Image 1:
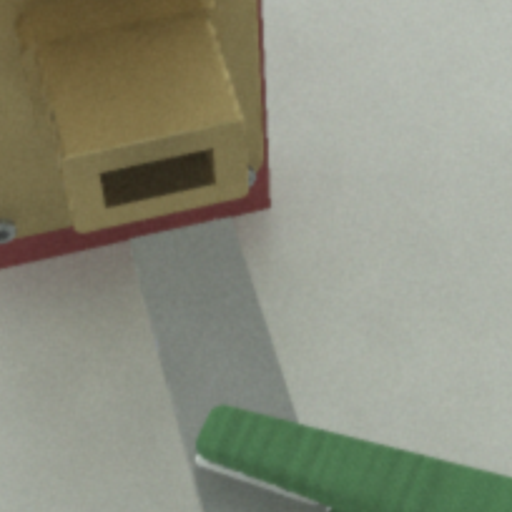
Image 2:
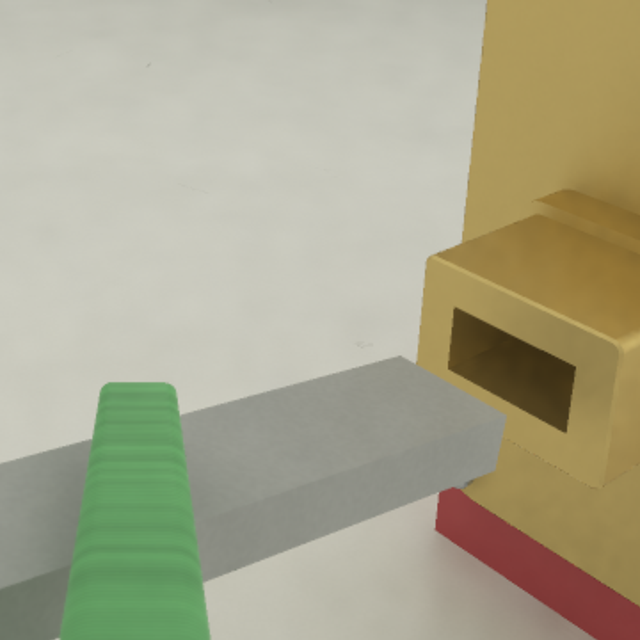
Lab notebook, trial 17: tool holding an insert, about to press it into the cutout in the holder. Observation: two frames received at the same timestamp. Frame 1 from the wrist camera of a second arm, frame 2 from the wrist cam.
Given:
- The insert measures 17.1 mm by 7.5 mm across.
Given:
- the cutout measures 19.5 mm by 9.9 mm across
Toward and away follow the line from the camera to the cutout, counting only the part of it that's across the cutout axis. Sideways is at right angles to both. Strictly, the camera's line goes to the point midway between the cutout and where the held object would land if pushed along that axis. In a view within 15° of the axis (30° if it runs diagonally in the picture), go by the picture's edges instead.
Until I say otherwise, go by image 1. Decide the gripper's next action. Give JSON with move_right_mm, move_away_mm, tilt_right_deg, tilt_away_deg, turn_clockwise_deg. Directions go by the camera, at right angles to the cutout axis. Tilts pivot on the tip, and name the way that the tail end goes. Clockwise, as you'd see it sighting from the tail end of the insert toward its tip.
{"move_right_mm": -0.8, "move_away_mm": -1.1, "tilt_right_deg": 0, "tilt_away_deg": 8, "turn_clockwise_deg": 0}
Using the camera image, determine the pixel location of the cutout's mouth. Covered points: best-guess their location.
(158, 178)
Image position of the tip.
(181, 240)
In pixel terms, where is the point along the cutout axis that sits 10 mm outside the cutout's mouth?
(172, 224)
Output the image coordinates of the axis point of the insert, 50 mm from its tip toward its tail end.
(252, 475)
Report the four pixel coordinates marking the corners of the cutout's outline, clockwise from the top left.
(99, 173), (213, 148), (216, 184), (105, 208)
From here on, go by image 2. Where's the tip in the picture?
(449, 409)
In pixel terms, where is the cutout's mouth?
(508, 367)
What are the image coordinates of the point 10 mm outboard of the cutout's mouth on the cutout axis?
(459, 392)
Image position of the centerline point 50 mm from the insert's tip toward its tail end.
(134, 511)
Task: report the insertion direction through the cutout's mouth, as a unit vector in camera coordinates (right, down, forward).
[0.79, -0.19, 0.59]
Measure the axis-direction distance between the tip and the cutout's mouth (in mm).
13 mm
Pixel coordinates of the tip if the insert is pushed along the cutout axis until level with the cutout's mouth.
(513, 377)
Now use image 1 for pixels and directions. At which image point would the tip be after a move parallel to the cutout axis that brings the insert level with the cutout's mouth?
(164, 181)
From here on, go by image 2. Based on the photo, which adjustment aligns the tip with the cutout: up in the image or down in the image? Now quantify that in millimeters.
Up, 1 mm
